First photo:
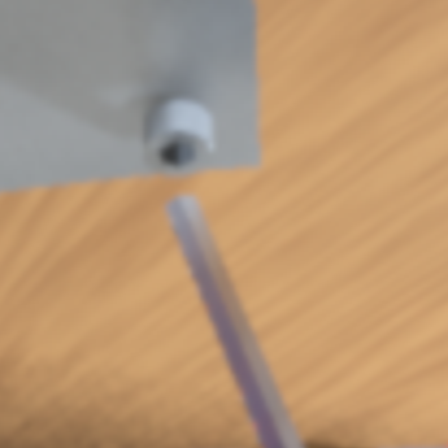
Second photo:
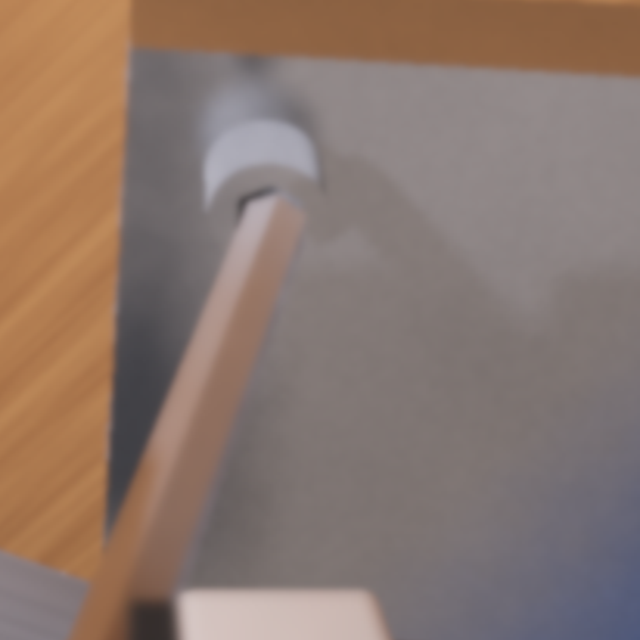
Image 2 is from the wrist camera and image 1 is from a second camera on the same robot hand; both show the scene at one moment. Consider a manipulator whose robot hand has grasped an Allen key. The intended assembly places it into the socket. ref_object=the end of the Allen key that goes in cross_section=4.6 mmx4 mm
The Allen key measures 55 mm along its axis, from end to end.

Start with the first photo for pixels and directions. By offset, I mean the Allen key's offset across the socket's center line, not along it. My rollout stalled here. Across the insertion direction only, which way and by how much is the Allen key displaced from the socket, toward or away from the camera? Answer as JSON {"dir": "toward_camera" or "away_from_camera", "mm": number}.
{"dir": "away_from_camera", "mm": 4}

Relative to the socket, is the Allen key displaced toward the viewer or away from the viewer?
Away from the viewer

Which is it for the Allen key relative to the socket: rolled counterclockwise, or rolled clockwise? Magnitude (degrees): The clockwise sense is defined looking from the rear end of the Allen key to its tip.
2° counterclockwise

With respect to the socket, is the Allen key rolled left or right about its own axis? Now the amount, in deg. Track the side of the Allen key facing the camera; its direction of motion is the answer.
2° left

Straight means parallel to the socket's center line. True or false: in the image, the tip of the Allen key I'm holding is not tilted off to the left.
False

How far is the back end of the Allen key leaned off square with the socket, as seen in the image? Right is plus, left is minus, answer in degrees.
16°
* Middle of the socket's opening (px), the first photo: (177, 154)
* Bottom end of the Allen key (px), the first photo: (180, 204)
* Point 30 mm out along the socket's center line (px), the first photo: (181, 357)
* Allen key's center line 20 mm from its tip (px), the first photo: (232, 328)
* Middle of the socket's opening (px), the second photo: (268, 215)
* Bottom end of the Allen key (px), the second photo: (277, 220)
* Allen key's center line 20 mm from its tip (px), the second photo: (202, 419)
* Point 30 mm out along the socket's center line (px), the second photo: (304, 547)
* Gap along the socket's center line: 5 mm
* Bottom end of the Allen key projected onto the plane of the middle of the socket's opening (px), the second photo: (272, 173)
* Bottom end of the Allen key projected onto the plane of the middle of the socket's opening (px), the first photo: (179, 172)
